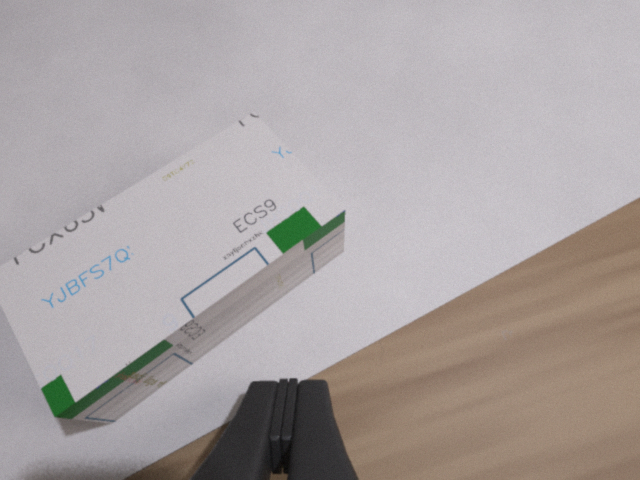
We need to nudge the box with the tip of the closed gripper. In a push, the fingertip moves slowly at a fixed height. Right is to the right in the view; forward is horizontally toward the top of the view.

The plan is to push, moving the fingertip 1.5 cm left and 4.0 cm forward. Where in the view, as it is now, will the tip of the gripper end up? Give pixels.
[235, 231]

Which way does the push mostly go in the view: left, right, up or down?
up

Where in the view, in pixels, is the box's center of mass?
[186, 261]

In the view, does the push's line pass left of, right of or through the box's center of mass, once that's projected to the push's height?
Right of it

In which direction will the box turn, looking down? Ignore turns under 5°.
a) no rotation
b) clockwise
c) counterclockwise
c
